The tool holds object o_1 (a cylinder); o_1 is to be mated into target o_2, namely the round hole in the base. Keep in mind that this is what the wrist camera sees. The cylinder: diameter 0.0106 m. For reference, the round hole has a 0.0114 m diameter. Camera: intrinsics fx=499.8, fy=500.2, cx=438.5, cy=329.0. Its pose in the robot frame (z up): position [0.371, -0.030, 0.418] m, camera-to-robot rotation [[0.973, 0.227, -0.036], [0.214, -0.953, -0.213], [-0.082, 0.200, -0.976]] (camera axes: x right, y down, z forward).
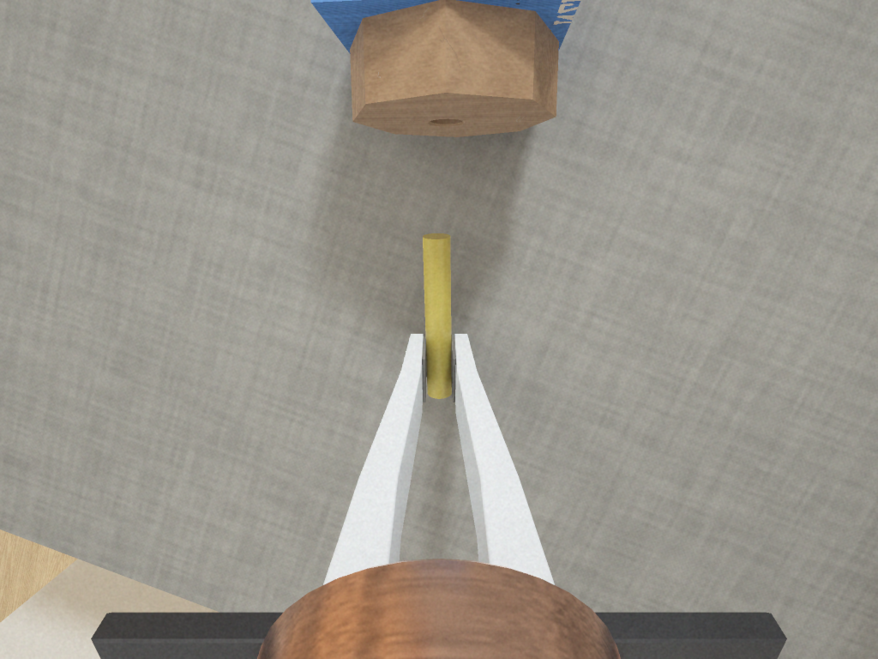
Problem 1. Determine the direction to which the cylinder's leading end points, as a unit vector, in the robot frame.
[-0.21, 0.96, 0.20]

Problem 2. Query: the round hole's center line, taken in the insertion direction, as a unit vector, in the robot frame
[-0.22, 0.98, 0.00]

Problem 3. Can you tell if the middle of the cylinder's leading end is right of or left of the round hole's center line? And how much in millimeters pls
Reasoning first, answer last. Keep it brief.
Leading end at (436, 236), round hole at (446, 122)
Gap along the axis ≈ 39.0 mm
Pushed straight in, it lands at (435, 127)
Its miss has a component of 10.7 px left
Scale that way ≈ 2.8 px/mm
Offset = 10.7 / 2.8 = 3.8 mm
So: 3.8 mm left

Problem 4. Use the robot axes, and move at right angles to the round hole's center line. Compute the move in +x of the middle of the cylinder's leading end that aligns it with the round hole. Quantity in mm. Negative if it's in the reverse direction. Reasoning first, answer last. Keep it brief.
Move right ≈ 3.8 mm, along [0.97, 0.22, -0.08]
Move away from the camera ≈ -7.2 mm, along [-0.08, -0.02, -1.00]
x: 3.8 × 0.97 + -7.2 × -0.08 = 4.3 mm
So: 4.3

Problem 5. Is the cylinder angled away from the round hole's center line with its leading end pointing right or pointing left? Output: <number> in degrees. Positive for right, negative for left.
-1

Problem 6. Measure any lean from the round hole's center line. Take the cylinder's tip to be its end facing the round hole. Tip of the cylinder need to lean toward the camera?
No

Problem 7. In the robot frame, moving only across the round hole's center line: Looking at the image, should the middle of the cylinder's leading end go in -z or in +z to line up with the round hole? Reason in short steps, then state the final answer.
Move right ≈ 3.8 mm, along [0.97, 0.22, -0.08]
Move away from the camera ≈ -7.2 mm, along [-0.08, -0.02, -1.00]
z: 3.8 × -0.08 + -7.2 × -1.0 = 6.9 mm
So: +z

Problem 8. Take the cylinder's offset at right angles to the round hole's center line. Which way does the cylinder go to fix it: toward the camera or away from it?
Toward the camera, 7.2 mm.

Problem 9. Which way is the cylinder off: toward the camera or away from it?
Away from the camera, 7.2 mm.

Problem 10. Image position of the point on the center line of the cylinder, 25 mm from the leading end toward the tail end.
(437, 298)

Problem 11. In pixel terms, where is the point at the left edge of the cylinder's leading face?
(422, 236)

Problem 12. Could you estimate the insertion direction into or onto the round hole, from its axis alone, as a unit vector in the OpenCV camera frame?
[-0.01, -0.98, -0.20]

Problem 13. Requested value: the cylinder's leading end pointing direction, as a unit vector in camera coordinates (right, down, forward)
[-0.02, -0.92, -0.39]

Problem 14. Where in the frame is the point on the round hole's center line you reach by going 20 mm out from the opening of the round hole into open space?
(446, 182)
